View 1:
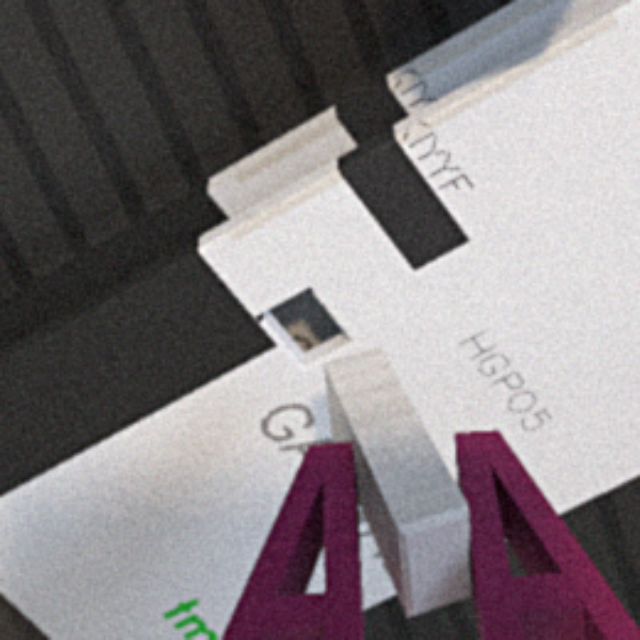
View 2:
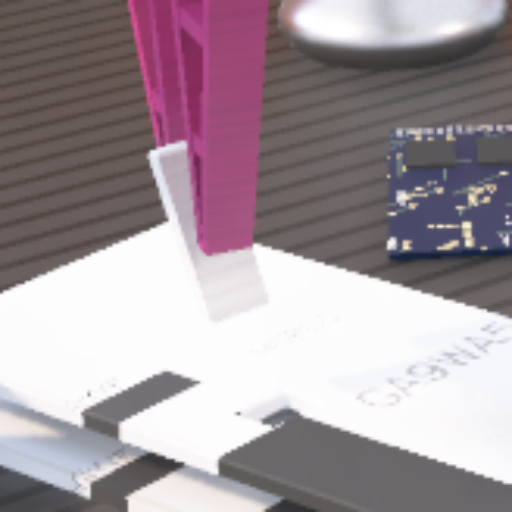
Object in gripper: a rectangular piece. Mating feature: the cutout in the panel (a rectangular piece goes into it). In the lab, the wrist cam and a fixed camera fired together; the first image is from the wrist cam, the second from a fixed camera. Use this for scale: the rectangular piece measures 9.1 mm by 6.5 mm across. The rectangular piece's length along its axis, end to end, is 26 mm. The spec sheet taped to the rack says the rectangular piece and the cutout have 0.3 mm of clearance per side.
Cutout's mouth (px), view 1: [306, 330]
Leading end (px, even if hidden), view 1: [354, 389]
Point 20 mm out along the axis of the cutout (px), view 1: [305, 466]
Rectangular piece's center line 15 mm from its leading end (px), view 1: [398, 480]
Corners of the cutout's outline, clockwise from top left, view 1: [260, 317], [308, 290], [352, 343], [304, 369]
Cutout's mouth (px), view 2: [279, 407]
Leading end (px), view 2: [236, 312]
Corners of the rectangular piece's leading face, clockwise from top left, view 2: [206, 319], [256, 301], [266, 305], [214, 323]
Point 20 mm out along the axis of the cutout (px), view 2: [269, 282]
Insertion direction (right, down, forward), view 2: [0.01, 0.92, 0.39]
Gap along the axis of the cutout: 14 mm
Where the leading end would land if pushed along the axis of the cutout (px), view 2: [243, 397]
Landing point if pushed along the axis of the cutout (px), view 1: [350, 302]
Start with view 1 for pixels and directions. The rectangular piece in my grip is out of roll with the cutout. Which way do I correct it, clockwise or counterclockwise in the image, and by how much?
Counterclockwise, by 28°.
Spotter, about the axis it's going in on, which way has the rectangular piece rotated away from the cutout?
Clockwise
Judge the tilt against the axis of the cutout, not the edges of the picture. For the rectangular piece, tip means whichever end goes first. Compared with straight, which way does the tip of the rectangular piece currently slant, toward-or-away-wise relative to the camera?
Away from the camera
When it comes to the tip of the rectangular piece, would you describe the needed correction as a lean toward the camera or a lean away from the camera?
Toward
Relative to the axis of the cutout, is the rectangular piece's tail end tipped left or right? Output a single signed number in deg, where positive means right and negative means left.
14
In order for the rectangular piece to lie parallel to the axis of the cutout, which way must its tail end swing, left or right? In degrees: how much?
14° left
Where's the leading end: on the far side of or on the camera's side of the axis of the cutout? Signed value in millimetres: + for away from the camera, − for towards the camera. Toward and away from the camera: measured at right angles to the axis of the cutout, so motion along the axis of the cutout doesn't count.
-4
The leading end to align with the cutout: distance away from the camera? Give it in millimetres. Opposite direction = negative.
4
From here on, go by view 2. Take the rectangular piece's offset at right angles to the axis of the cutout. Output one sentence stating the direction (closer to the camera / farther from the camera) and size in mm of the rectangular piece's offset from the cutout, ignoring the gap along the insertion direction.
The rectangular piece is 5 mm farther from the camera.
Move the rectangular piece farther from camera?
No
